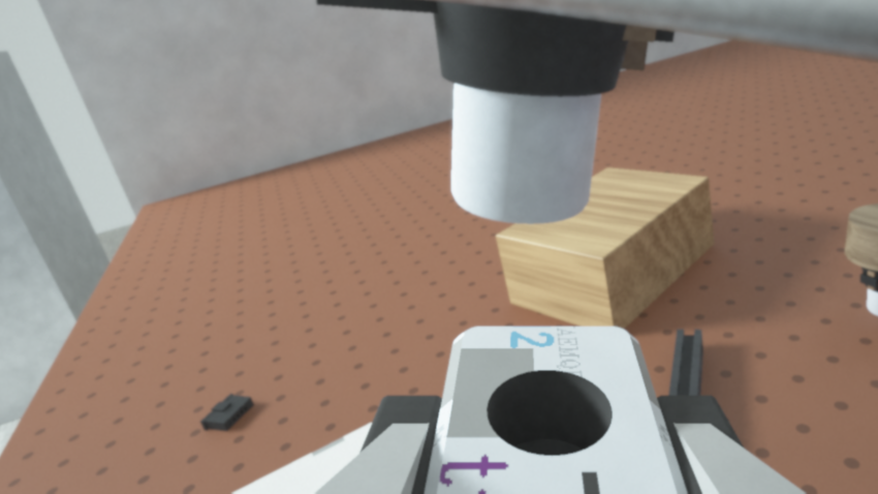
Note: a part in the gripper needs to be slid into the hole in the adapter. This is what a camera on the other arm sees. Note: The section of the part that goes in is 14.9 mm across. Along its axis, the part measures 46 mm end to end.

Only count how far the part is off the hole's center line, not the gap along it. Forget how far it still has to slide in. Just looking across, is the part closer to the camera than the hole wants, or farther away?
closer
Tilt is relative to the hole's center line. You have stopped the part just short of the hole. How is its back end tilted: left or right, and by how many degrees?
Right, 4°
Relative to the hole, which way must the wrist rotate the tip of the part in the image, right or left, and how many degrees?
Right, 4 degrees
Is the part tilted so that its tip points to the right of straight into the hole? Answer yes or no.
no
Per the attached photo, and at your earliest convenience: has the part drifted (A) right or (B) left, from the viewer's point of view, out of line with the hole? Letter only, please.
B
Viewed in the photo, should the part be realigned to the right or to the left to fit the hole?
Right
